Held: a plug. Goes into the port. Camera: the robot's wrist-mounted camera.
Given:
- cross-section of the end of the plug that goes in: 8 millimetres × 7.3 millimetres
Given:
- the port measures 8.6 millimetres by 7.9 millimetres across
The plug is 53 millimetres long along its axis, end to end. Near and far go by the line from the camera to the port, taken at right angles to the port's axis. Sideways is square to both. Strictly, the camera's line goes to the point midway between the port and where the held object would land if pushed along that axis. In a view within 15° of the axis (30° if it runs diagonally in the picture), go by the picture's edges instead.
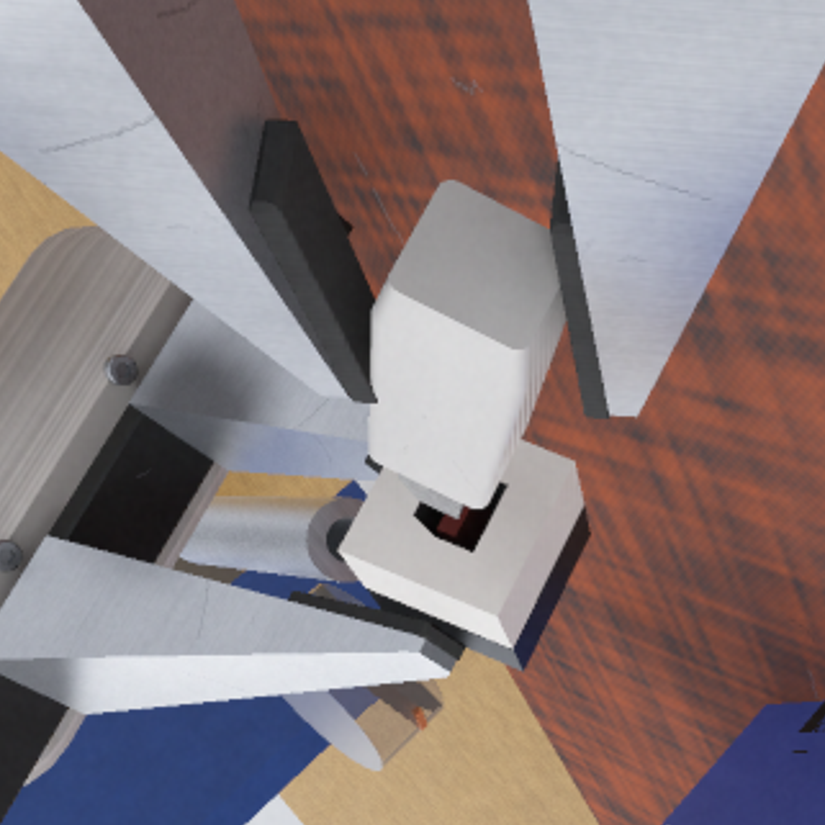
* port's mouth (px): x=458, y=505

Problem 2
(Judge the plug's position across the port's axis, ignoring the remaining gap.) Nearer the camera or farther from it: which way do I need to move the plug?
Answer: Nearer the camera.

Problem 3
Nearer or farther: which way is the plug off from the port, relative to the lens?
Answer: Farther
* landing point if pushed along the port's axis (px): x=452, y=494
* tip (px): x=442, y=471

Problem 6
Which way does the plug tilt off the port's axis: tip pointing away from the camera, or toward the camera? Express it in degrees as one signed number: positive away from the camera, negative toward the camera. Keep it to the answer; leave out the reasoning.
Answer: 11

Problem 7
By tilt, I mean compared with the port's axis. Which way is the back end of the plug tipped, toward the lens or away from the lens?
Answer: Toward the lens
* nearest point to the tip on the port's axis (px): x=447, y=482

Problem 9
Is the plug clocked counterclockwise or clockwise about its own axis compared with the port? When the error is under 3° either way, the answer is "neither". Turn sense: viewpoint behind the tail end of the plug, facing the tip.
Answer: neither

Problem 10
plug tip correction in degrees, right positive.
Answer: 9

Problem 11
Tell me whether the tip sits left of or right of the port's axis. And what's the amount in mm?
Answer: 0 mm
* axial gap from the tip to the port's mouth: 6 mm
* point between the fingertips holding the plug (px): x=486, y=374
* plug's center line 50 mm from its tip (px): x=480, y=283
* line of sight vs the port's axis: 23°
